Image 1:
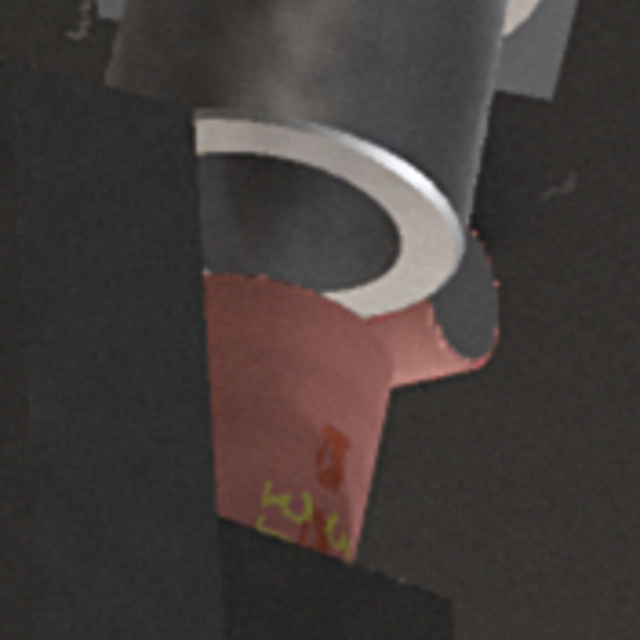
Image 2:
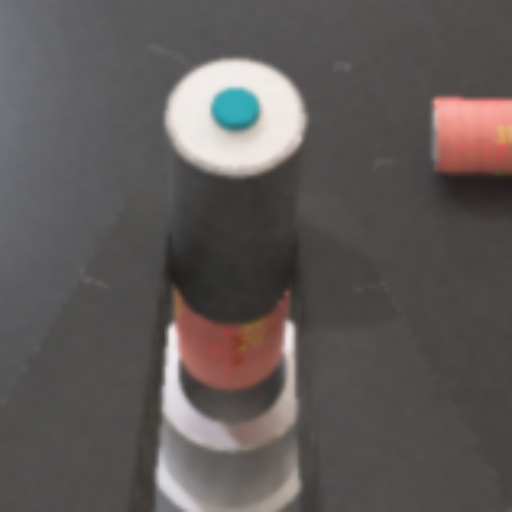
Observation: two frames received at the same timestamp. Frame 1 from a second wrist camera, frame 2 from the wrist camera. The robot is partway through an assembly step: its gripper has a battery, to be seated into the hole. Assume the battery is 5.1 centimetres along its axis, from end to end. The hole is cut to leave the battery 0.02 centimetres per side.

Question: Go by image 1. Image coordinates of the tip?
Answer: [266, 338]

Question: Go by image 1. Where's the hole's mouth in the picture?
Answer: [270, 226]

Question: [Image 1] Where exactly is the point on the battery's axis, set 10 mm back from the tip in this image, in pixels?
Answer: [228, 501]

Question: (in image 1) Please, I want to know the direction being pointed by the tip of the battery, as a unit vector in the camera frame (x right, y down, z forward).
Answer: [0.20, -0.91, 0.35]

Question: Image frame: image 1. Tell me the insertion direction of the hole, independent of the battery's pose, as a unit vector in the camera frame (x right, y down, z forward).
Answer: [0.18, -0.93, 0.33]

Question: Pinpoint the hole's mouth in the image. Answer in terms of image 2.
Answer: [232, 368]

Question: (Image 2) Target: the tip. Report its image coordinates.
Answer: [230, 336]

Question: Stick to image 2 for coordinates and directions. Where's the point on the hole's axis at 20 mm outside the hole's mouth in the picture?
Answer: [234, 293]

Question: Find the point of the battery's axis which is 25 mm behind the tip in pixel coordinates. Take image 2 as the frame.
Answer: [232, 239]

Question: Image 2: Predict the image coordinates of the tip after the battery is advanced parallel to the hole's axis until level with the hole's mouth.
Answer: [230, 359]

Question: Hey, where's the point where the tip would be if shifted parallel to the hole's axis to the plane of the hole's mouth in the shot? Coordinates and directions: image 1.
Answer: [288, 236]

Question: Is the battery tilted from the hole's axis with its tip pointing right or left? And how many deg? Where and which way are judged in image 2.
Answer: 0°

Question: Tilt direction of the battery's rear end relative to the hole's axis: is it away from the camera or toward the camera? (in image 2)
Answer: toward

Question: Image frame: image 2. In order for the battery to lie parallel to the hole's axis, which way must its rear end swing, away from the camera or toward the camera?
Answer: away

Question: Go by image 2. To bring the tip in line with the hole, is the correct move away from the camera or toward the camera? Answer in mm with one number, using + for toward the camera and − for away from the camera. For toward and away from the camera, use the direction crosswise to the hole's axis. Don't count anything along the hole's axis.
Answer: 1.2

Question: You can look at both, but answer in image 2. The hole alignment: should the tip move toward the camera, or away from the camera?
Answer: toward
